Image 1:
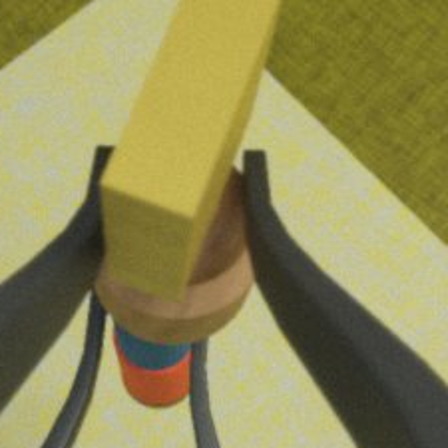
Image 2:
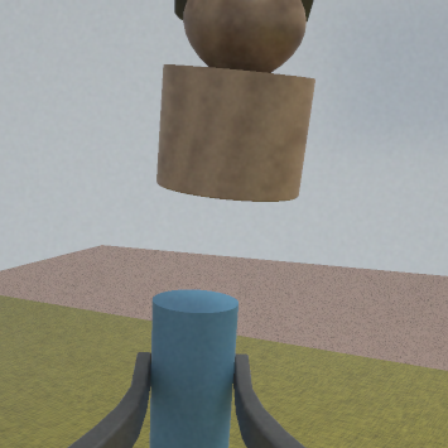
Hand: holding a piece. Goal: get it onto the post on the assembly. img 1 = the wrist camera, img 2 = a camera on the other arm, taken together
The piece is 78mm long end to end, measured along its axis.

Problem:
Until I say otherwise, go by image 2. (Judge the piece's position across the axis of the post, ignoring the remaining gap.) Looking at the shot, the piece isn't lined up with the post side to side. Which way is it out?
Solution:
Right
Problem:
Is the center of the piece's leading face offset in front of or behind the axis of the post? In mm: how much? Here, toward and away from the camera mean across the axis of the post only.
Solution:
6 mm in front
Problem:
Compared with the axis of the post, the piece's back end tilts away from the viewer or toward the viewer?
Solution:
Toward
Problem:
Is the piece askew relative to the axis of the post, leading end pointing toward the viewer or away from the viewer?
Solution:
Away
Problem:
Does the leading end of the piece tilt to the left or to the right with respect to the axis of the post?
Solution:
Left
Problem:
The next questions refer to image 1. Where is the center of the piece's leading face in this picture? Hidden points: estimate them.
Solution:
[173, 265]
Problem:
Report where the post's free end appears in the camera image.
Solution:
[150, 273]
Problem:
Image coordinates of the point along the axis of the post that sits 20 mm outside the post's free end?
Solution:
[147, 242]
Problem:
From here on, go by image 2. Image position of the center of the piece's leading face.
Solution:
[227, 189]
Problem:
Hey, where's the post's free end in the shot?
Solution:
[195, 300]
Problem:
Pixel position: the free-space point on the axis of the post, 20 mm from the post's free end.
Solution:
[199, 210]
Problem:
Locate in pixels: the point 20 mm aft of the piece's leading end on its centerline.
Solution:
[238, 82]
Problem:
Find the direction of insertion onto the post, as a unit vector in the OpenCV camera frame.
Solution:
[-0.05, 0.92, 0.38]
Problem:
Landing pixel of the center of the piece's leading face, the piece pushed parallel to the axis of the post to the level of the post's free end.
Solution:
[220, 308]
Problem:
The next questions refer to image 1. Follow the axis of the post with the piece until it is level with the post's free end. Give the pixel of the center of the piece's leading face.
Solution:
[174, 302]
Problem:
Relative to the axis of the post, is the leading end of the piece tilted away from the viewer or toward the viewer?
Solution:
Away
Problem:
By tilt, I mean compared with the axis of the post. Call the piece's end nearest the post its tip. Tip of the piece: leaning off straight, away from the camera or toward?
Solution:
Away
